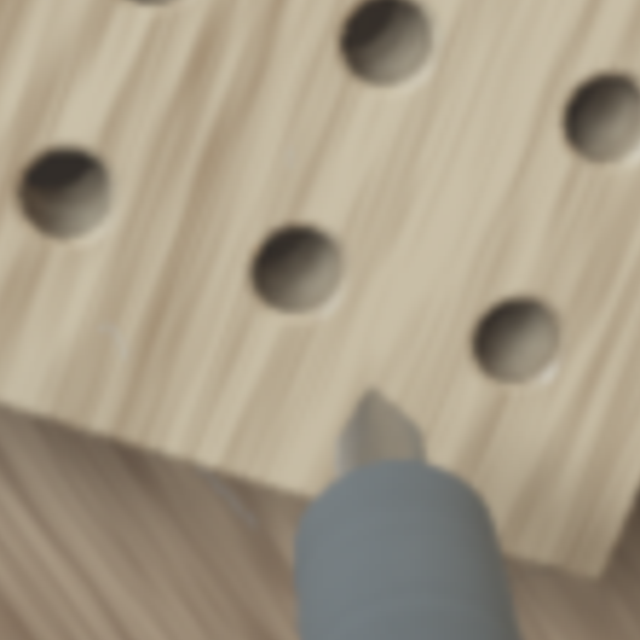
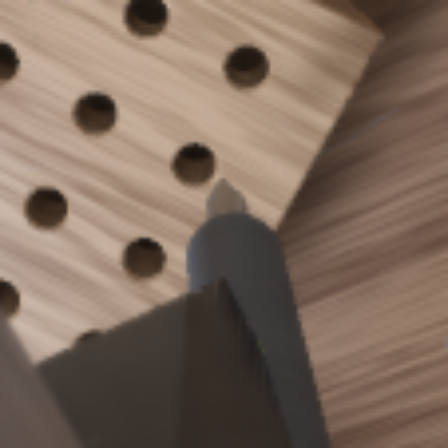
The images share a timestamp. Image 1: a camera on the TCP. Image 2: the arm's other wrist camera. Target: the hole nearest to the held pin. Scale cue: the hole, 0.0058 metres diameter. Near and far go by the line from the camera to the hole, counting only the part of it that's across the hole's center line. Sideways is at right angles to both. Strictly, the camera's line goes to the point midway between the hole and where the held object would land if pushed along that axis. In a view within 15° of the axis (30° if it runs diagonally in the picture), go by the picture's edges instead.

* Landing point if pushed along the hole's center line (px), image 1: (331, 320)
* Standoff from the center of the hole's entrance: 13 mm
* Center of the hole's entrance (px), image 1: (298, 273)
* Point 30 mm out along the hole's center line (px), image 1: (400, 455)
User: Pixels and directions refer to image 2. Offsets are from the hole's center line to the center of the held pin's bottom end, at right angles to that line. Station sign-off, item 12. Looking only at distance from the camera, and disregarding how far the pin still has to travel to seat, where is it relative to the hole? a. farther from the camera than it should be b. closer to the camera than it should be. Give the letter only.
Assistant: b
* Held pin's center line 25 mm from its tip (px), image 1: (404, 610)
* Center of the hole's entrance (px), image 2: (195, 164)
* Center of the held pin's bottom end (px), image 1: (371, 391)
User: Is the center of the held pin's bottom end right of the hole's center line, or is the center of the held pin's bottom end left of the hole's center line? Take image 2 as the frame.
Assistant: Right
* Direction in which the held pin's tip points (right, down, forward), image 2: [0.02, -0.26, 0.97]
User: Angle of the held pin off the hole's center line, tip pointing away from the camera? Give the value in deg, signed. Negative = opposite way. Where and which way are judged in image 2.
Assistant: -8
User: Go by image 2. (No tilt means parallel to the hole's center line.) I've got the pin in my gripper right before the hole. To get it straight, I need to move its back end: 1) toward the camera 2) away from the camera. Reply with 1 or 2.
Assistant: 1
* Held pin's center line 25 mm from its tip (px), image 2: (238, 284)
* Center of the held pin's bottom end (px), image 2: (222, 180)
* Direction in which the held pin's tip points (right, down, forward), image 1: [0.02, -0.26, 0.97]
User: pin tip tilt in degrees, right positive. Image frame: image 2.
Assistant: -3
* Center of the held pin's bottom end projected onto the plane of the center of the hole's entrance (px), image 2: (220, 152)
